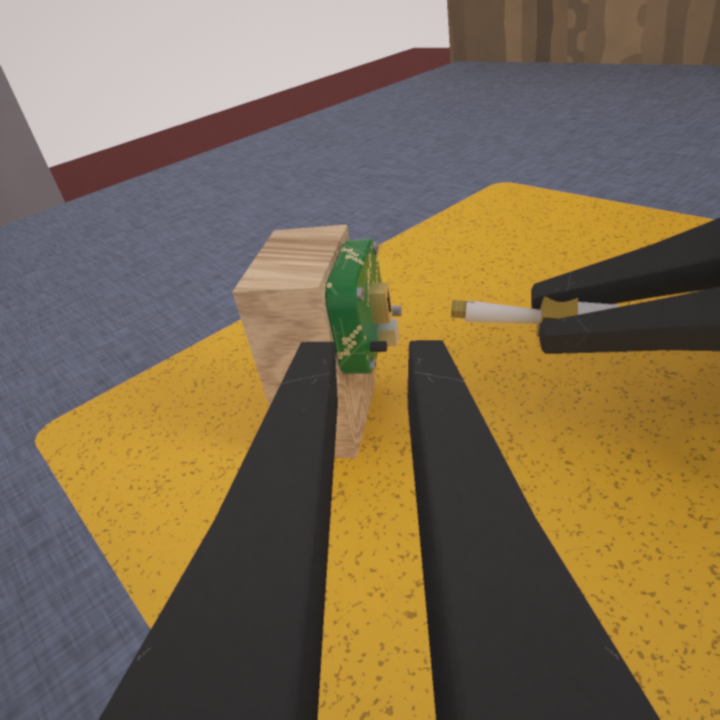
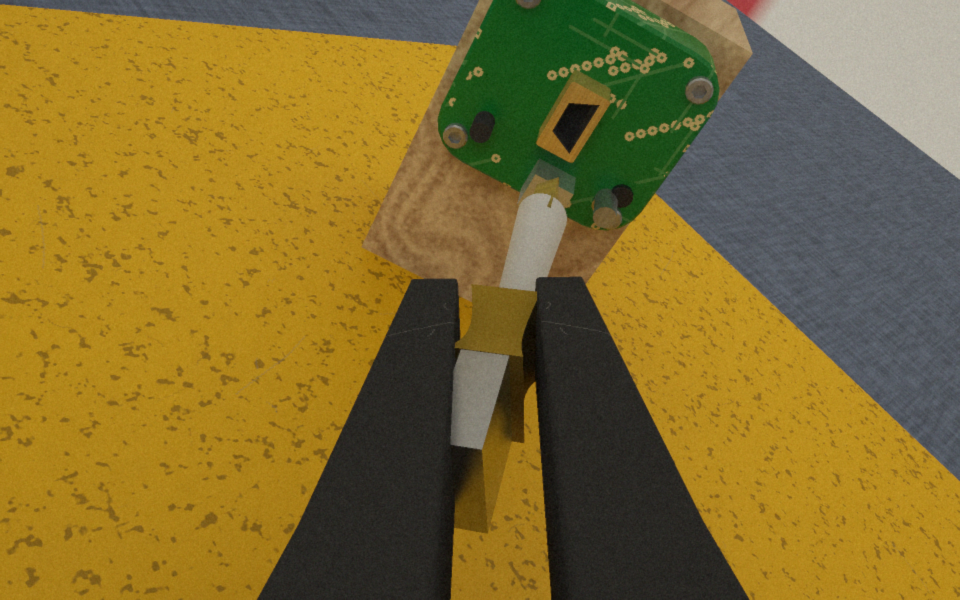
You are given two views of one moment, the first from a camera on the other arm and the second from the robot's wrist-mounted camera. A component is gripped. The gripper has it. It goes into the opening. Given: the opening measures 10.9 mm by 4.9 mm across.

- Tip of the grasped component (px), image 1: (451, 309)
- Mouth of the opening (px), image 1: (389, 302)
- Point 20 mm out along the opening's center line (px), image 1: (437, 300)
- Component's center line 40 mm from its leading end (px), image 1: (553, 318)
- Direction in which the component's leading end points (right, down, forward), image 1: [-0.98, -0.09, 0.17]
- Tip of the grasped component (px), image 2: (547, 197)
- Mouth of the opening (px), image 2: (572, 123)
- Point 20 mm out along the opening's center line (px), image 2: (565, 167)
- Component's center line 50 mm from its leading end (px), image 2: (483, 411)
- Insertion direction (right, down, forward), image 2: [0.16, -0.57, 0.81]
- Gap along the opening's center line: 25.2 mm
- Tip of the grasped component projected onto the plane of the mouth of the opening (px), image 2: (559, 139)
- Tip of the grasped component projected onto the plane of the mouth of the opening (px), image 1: (390, 312)

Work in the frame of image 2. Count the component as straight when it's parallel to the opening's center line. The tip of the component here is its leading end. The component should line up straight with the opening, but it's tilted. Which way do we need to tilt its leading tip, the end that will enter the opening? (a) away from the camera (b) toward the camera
a

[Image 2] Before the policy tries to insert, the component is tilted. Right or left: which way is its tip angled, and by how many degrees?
Right, 4 degrees

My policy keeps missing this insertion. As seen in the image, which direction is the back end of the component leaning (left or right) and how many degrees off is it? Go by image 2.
Left, 4 degrees

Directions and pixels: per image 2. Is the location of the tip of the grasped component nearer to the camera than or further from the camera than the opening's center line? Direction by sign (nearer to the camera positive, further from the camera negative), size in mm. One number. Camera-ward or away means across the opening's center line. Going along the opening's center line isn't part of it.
-3.8

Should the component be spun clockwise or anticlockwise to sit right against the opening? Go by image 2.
clockwise

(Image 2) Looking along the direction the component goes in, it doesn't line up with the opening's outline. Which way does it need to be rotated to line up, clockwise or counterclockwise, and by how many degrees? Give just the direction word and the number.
clockwise 28

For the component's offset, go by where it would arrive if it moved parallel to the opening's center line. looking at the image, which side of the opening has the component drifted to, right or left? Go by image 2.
left

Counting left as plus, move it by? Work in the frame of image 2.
-2.0 mm

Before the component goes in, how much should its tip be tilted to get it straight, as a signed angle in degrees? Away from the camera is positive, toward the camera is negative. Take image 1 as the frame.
+3°

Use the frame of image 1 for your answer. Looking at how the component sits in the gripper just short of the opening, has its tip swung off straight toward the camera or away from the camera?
Its tip has swung 3° toward the camera.
